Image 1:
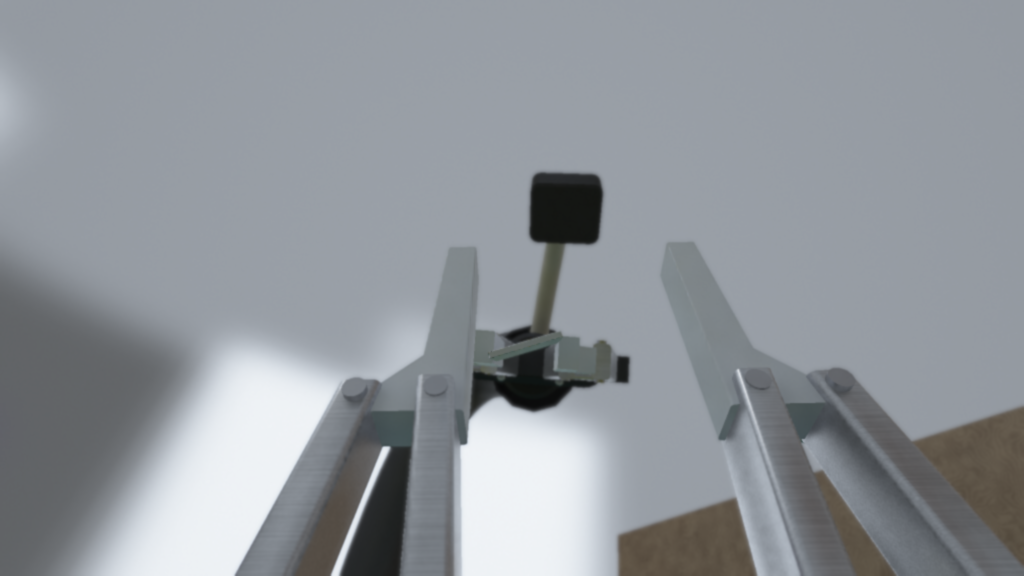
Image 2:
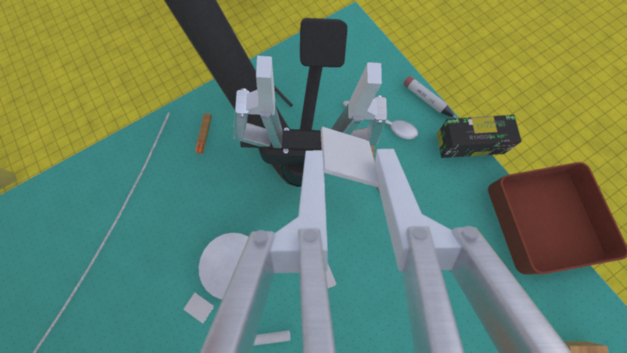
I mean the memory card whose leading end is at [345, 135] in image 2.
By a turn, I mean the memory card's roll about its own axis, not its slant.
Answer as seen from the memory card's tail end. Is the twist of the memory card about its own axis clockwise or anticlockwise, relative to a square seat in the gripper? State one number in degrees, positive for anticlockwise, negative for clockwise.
-21
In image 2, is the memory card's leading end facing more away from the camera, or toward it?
away
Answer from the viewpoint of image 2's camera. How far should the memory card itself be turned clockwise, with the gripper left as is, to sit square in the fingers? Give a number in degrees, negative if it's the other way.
-21
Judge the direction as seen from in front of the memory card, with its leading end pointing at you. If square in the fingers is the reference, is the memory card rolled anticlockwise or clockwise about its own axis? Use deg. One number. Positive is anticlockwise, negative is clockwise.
21
